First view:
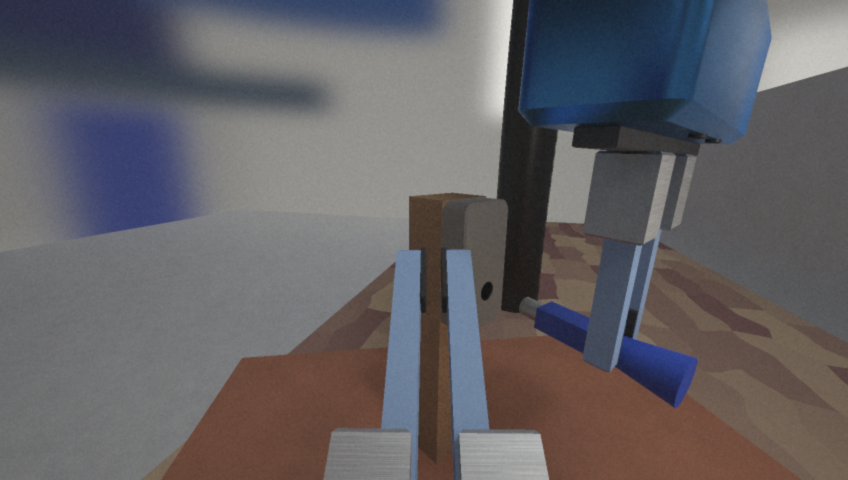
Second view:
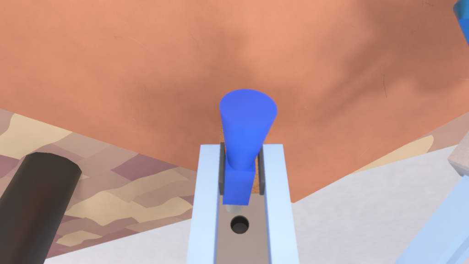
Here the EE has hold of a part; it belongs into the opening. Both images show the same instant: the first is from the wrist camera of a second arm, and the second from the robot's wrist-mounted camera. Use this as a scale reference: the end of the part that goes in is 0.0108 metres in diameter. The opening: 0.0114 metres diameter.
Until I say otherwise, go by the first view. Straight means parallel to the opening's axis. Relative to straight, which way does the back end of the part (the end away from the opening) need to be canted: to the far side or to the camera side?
Far side

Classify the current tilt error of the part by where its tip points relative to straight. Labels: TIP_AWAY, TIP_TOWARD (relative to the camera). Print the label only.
TIP_AWAY

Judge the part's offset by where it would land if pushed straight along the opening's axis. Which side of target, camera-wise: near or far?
Far.

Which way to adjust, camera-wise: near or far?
Near.

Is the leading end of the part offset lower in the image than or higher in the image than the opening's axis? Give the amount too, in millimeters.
0 mm

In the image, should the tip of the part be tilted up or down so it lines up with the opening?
down
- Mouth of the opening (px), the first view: [487, 291]
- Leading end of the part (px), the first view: [524, 305]
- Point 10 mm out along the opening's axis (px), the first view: [500, 295]
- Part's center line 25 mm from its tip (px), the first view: [564, 324]
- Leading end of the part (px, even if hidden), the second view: [233, 205]
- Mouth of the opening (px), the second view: [239, 224]
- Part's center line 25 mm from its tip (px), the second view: [237, 182]
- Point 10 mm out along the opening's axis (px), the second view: [239, 218]
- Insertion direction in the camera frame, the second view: [0.03, 0.63, 0.78]
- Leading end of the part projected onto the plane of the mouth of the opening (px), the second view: [234, 221]
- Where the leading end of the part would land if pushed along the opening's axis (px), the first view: [489, 293]
